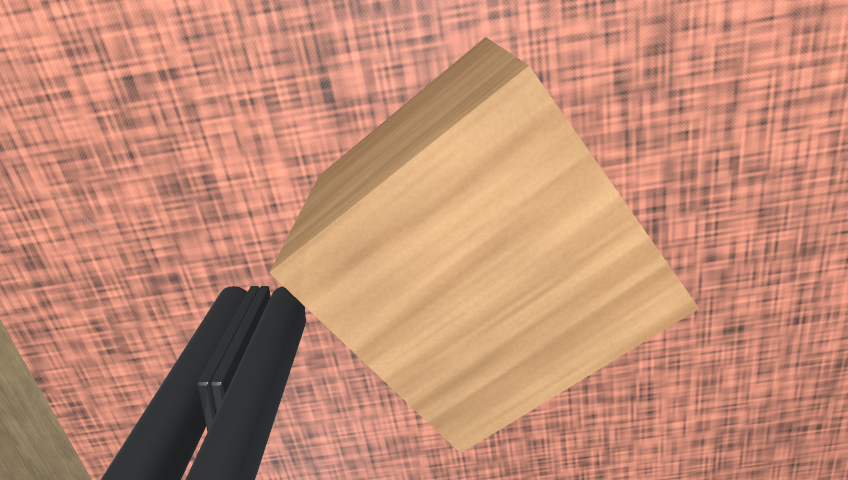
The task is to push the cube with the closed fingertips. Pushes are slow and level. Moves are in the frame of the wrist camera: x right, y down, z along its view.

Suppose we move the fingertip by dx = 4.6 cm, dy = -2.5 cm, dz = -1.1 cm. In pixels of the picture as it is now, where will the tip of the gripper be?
(440, 211)

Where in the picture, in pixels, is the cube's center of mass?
(474, 229)

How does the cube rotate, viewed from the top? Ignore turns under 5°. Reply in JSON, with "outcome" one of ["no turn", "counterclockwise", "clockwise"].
{"outcome": "clockwise"}

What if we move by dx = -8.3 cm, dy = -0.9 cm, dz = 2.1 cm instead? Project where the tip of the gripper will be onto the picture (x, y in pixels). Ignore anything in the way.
(5, 272)

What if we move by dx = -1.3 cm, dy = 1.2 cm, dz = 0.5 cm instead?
(219, 350)

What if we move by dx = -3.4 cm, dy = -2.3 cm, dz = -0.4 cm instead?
(125, 222)

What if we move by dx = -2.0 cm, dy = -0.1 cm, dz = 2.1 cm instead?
(218, 296)

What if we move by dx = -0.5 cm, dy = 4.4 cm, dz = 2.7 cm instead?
(272, 440)

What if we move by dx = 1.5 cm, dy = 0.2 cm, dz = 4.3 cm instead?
(346, 300)

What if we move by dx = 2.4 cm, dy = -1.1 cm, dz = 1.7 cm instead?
(363, 265)
